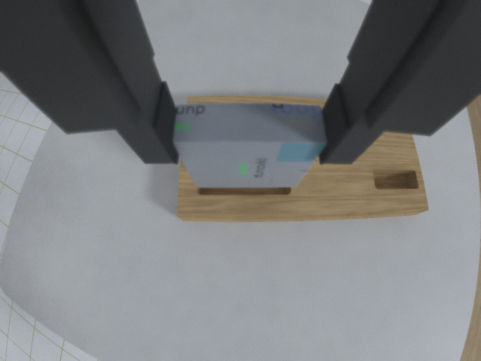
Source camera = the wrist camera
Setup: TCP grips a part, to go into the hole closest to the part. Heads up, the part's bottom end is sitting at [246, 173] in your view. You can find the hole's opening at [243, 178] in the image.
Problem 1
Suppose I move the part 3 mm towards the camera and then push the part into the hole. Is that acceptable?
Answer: Not yet. That move goes the wrong way. Shift the part 3 mm away from the camera. Then slide it straight in.

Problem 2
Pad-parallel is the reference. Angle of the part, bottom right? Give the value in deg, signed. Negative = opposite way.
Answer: 0.0

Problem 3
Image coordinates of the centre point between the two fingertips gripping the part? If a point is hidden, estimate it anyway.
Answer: [249, 142]

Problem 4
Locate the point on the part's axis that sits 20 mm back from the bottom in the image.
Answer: [247, 156]

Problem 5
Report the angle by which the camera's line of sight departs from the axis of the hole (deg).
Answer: 18.9

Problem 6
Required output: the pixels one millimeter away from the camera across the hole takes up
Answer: 1.7

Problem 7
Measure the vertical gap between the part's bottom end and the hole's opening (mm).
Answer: 18

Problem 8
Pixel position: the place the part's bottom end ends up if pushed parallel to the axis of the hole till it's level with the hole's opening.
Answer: [245, 184]

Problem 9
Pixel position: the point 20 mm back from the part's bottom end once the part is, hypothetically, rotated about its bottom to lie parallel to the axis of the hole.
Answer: [247, 156]
